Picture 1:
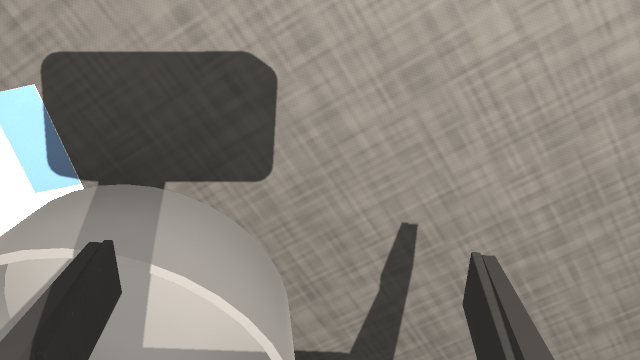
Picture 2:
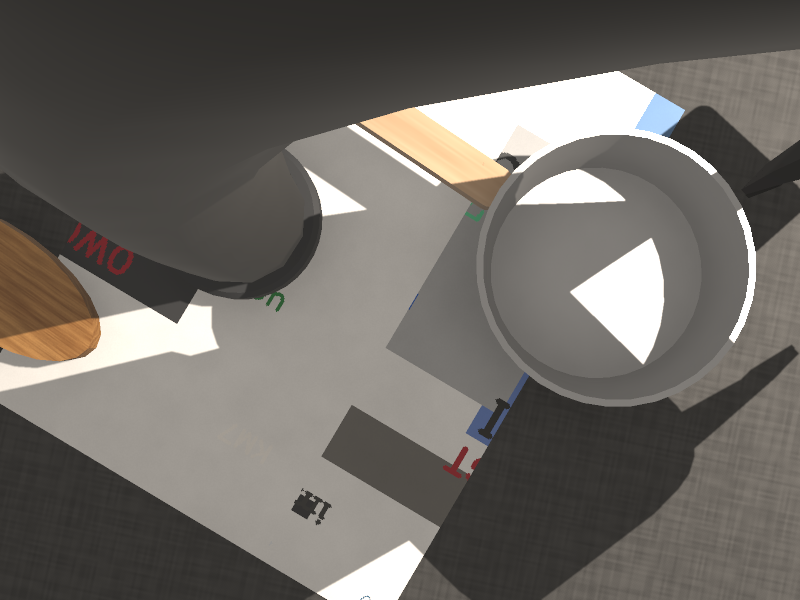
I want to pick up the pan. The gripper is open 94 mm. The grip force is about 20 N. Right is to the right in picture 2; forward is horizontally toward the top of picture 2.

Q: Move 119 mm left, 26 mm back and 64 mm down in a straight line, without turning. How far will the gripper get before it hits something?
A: About 96 mm
